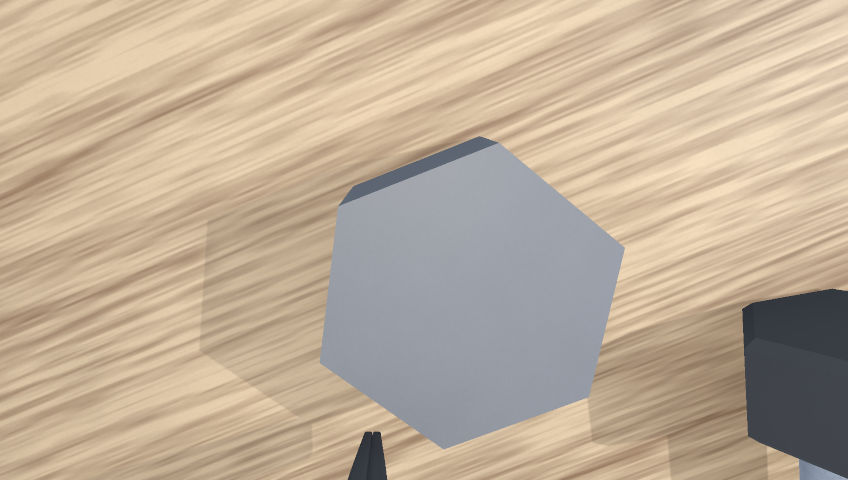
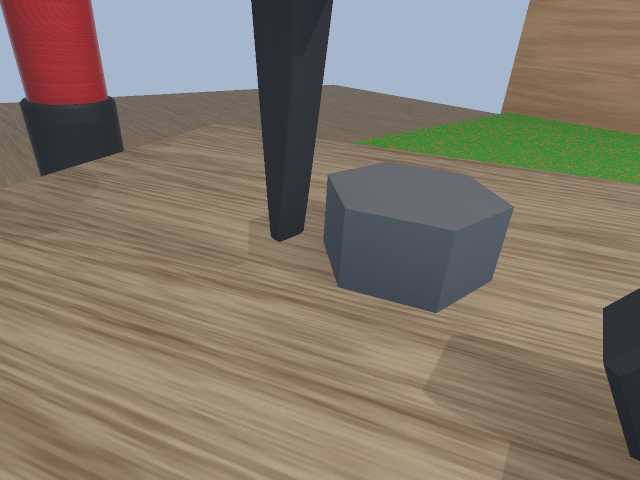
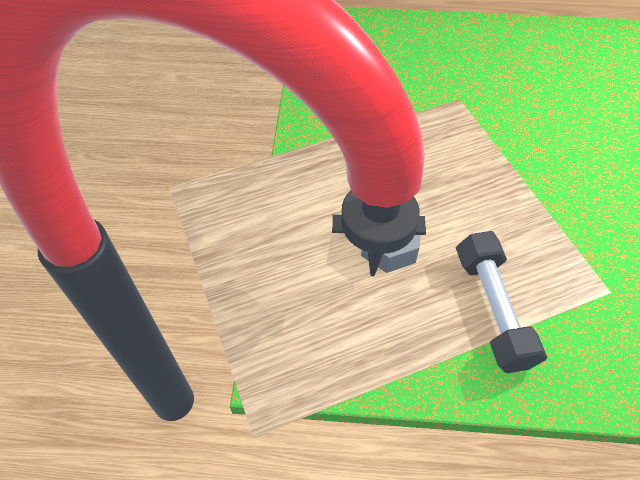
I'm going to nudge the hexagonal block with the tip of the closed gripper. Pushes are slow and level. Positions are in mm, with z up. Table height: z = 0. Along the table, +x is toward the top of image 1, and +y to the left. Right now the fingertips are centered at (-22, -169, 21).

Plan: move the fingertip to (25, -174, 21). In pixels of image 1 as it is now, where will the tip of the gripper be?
(386, 308)

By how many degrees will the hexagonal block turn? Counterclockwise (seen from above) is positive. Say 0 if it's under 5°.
-23

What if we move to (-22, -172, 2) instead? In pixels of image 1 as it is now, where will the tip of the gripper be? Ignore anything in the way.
(385, 417)

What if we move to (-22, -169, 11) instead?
(374, 432)
